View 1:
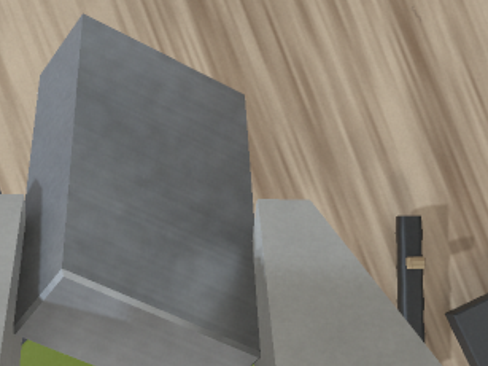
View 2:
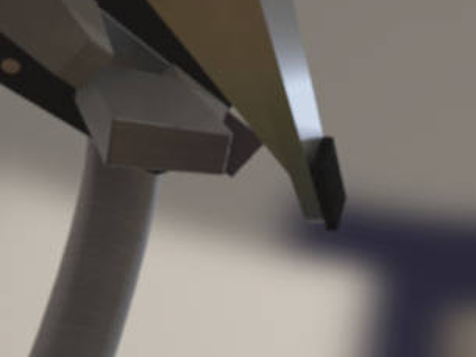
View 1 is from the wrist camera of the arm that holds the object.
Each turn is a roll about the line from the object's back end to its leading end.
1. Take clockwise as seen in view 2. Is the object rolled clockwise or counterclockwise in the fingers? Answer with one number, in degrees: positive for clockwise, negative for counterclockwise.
-31
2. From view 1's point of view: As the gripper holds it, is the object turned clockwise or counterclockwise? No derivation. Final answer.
Clockwise
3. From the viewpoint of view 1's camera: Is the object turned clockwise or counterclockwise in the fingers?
Clockwise
